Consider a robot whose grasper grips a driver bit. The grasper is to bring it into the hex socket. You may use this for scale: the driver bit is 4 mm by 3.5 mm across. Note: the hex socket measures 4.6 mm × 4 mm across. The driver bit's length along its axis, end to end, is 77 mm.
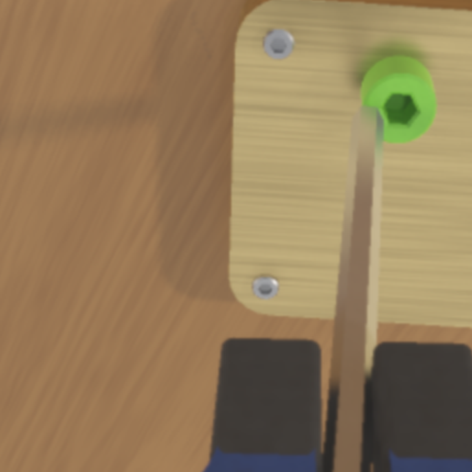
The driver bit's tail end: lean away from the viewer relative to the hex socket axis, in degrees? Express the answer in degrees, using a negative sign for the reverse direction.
-1
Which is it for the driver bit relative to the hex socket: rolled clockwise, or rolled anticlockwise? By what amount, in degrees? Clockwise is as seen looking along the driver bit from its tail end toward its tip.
anticlockwise, 2°
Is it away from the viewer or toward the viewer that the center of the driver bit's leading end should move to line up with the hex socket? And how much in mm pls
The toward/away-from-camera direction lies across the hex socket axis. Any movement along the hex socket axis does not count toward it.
0 mm
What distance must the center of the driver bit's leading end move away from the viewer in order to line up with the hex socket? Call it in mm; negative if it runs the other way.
0
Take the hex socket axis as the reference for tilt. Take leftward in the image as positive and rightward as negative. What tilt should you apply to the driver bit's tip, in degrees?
4°
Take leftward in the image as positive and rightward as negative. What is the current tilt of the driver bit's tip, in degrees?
-4°
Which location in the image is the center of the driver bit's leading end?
(368, 118)
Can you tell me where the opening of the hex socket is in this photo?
(399, 110)
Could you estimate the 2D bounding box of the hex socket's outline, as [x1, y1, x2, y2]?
[382, 94, 416, 125]
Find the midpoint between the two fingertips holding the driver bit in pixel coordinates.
(345, 373)
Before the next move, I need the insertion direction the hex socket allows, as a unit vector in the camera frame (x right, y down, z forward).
[0.01, -0.65, 0.76]
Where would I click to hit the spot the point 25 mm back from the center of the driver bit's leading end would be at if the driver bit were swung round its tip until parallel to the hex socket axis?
(376, 218)
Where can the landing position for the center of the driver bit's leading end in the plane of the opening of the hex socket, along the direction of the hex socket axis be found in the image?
(367, 117)
